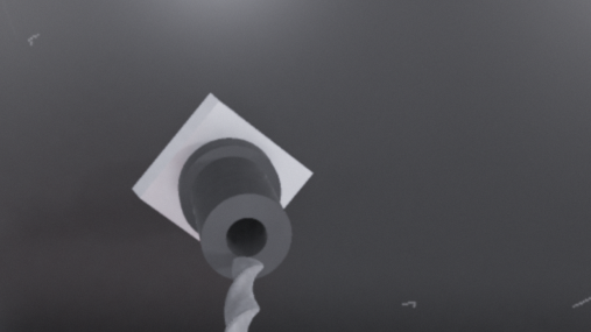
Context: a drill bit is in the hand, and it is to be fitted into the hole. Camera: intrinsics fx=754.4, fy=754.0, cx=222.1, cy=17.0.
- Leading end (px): [247, 264]
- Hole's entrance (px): [246, 237]
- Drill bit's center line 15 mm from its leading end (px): [240, 316]
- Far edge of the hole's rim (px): [253, 255]
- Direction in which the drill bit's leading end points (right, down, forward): [0.10, -0.15, 0.98]
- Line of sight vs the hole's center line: 27°
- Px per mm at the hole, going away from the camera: 5.9
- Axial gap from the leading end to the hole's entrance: 2 mm
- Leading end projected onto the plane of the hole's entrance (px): [245, 257]
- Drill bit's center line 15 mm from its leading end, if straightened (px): [266, 316]
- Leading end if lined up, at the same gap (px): [249, 244]

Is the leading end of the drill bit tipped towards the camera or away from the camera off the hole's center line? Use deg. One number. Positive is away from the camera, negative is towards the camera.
4

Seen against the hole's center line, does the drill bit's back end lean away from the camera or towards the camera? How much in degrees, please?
Towards, 4°

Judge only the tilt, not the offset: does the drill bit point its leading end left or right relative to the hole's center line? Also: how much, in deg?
Right, 12°

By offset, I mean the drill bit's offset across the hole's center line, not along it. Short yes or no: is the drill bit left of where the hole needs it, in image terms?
Yes

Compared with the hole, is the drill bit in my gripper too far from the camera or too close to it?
It's too far from the camera.

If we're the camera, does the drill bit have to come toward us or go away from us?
toward us
